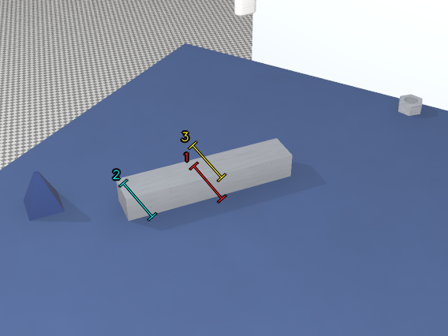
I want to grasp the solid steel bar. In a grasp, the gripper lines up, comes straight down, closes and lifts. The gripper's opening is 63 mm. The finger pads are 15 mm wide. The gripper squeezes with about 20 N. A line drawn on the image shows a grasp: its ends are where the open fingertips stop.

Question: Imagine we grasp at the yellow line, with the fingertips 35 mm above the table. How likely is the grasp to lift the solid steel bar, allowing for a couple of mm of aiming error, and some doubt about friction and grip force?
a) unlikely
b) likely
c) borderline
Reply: a
